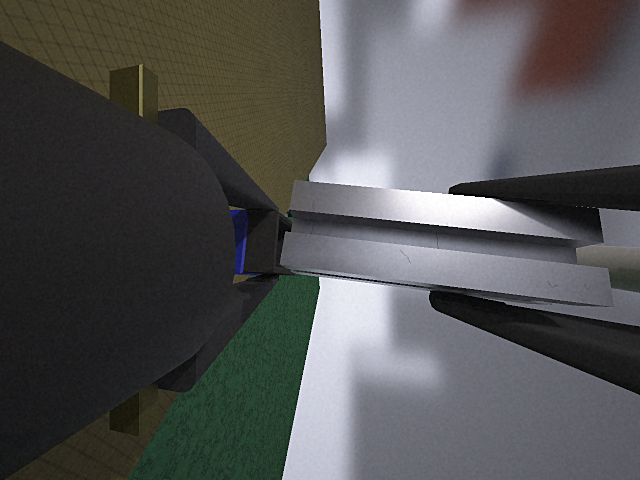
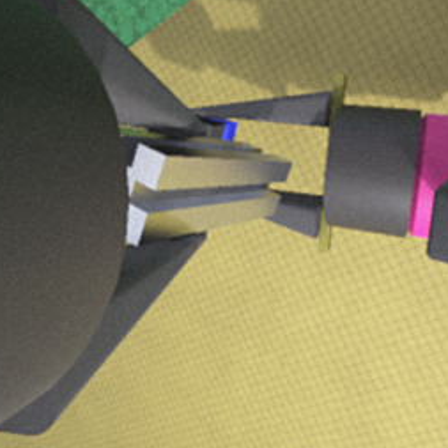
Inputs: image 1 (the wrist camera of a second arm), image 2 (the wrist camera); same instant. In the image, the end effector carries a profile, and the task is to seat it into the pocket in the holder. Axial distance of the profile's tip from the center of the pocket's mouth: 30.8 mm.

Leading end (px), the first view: (294, 232)
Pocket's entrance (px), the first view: (287, 246)
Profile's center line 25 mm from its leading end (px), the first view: (357, 239)
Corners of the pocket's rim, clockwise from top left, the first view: (280, 218), (296, 230), (293, 269), (276, 266)
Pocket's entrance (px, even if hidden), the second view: (178, 147)
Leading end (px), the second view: (259, 178)
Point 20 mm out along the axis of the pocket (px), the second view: (160, 149)
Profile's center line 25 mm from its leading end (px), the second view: (235, 179)
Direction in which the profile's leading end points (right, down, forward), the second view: [0.41, 0.01, 0.91]
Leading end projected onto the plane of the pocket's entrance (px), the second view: (276, 170)
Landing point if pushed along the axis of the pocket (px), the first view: (227, 233)
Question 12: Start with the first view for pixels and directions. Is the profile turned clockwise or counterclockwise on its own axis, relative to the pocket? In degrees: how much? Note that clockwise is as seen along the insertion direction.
3.2° clockwise
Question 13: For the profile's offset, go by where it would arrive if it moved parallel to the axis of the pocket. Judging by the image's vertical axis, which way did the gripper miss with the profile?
Up
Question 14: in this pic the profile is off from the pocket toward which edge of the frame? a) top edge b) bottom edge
a
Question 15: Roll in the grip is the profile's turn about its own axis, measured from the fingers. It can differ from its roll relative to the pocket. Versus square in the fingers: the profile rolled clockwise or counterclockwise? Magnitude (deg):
22.7° clockwise
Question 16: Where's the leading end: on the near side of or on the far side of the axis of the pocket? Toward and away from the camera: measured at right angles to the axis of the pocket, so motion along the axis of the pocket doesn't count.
Near side
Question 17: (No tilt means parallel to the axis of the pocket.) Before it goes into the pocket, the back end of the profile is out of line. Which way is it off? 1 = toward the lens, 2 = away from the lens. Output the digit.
2
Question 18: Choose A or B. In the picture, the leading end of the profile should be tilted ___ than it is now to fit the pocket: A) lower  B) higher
A
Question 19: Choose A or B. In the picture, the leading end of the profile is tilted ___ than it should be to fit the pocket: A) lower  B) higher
B
